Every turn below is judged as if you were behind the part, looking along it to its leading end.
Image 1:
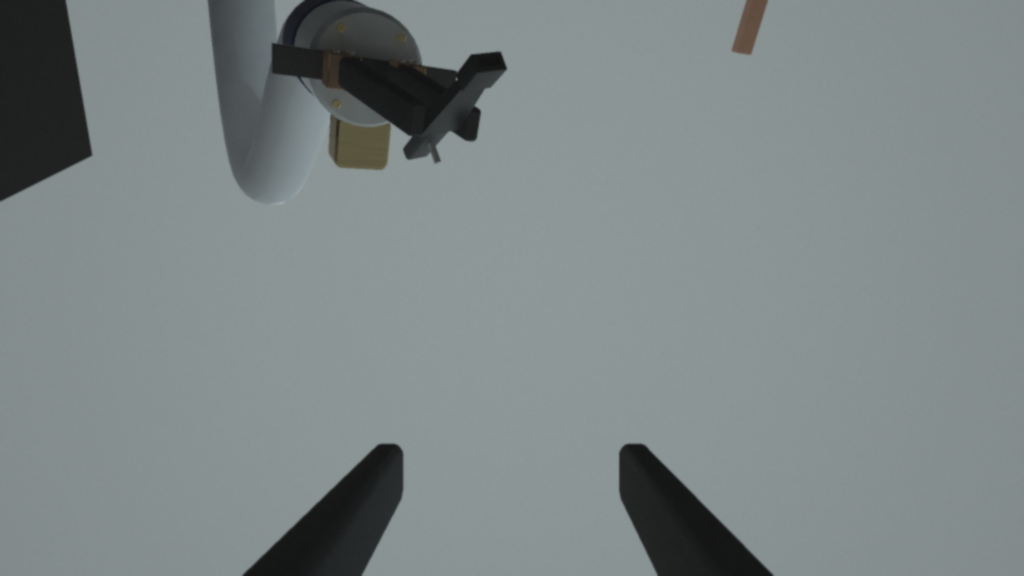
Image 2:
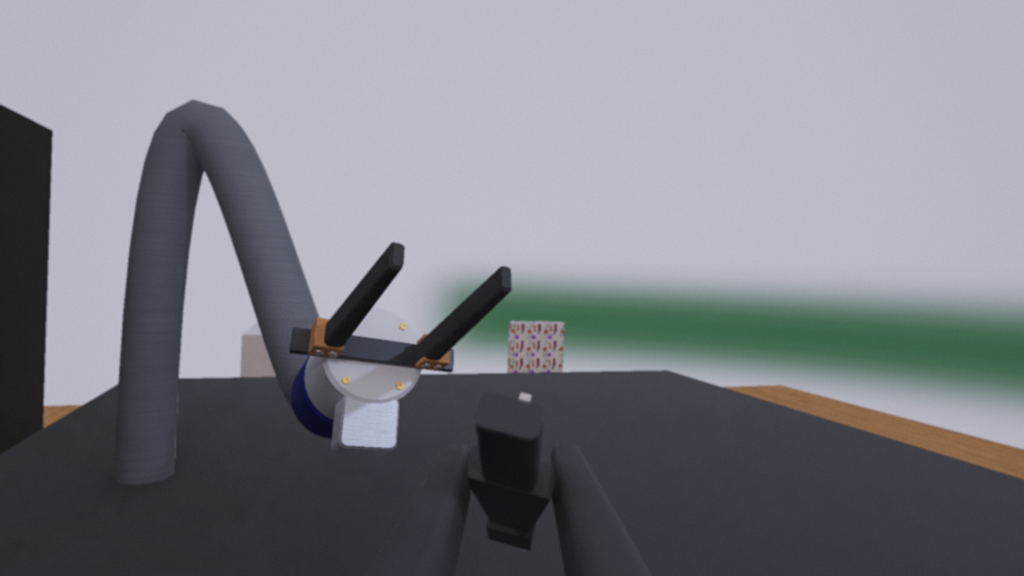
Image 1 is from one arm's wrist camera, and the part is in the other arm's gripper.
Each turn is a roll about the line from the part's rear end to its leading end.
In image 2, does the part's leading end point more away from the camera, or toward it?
Away
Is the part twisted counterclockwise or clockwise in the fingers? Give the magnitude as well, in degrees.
15° clockwise
